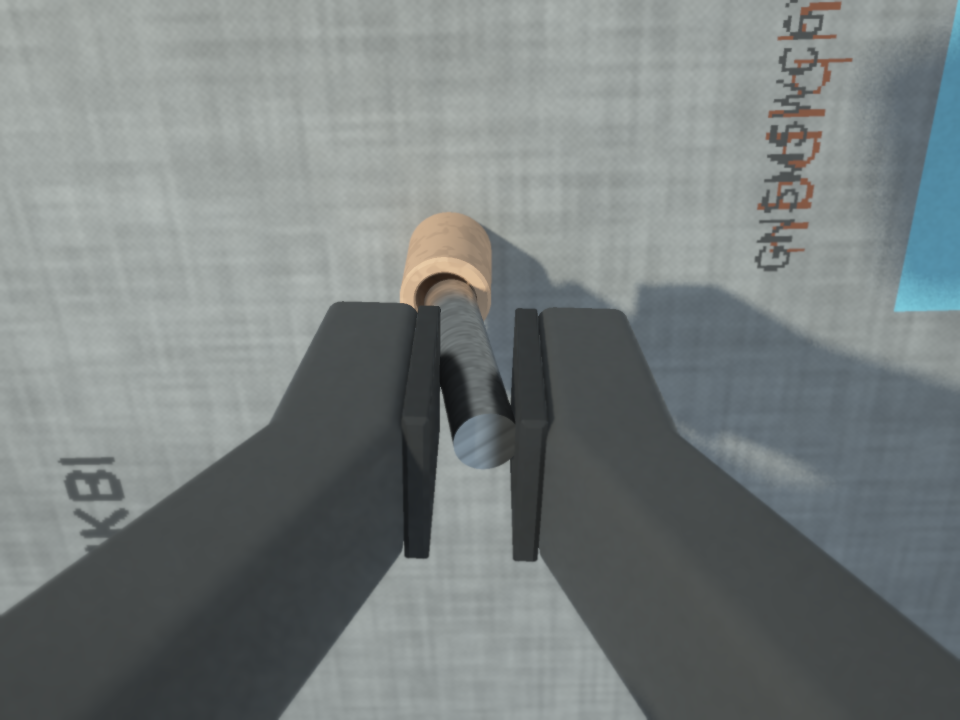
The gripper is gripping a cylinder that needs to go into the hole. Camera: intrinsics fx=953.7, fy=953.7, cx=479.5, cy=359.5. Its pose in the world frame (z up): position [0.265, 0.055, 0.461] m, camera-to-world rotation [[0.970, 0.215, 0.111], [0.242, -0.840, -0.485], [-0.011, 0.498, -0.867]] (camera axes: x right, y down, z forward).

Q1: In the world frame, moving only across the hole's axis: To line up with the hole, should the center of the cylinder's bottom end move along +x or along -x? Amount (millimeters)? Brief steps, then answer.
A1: Move right ≈ -0.6 mm, along [0.99, 0.15, 0.00]
Move farther from the camera ≈ 0.0 mm, along [0.15, -0.99, 0.00]
x: -0.6 × 0.99 + 0.0 × 0.15 = -0.6 mm
Answer: -x, 0.6 mm
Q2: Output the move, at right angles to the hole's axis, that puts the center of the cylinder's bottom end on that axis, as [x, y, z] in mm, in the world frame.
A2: [-0.6, -0.1, 0.0]
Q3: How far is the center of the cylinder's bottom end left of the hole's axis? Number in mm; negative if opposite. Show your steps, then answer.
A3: Tip at [450, 303], hole at [445, 300]
Gap along the axis ≈ 0.6 mm
Pushed straight in, it lands at [450, 301]
Its miss has a component of 5.0 px right
Scale that way ≈ 8.35 px/mm
Offset = 5.0 / 8.35 = 0.6 mm
Answer: -0.6
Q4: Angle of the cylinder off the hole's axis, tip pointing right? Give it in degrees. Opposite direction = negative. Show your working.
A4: Tip at [450, 303]
20 mm back along its center line: [473, 391]
If it were straight, that would be at [442, 391]
The difference has a component of 30.8 px right
At about 9.88 px/mm, that's 30.8 / 9.88 = 3.1 mm
Its rear end leans asin(3.1 / 20) = 9° that way, so its tip points left
Answer: -9
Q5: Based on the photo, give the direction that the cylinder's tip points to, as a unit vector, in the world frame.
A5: [-0.15, -0.03, -0.99]
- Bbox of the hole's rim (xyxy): [415, 273, 475, 326]
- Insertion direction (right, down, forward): [0.01, -0.50, 0.87]
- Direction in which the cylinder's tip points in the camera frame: [-0.15, -0.50, 0.86]
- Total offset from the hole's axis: 0.6 mm
